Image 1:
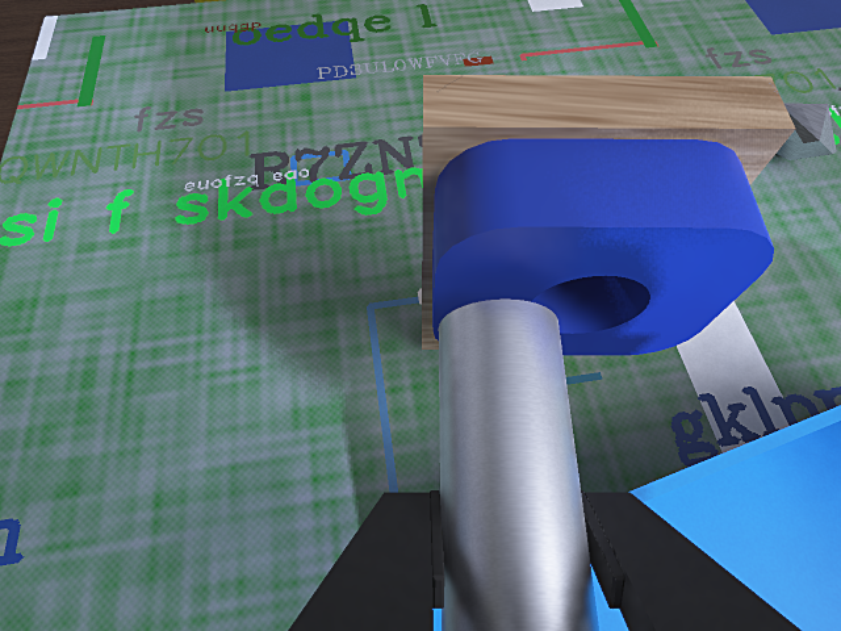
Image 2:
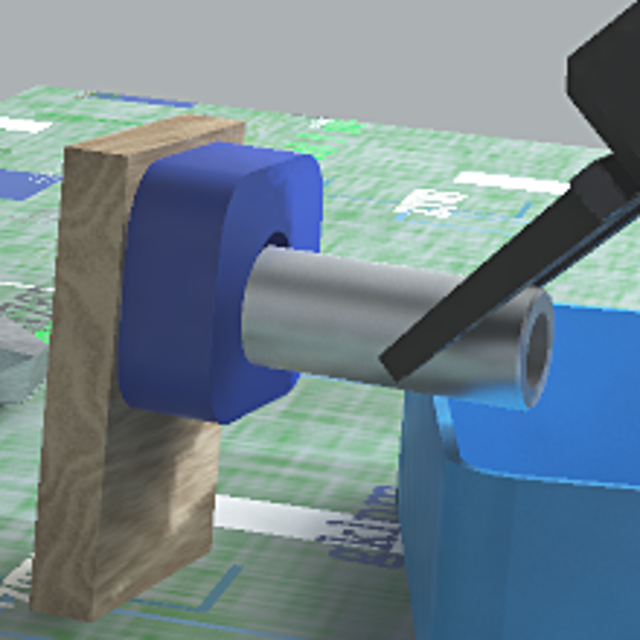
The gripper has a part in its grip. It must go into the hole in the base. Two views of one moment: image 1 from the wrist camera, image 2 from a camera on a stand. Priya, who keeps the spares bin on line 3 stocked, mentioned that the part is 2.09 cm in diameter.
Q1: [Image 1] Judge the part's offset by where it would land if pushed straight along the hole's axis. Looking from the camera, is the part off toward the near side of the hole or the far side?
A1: Near side

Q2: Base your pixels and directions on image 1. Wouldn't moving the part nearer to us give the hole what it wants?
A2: No

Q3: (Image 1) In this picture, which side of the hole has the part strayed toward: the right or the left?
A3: It has strayed toward the left.

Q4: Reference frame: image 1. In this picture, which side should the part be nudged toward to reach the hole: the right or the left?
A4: It should be nudged toward the right.
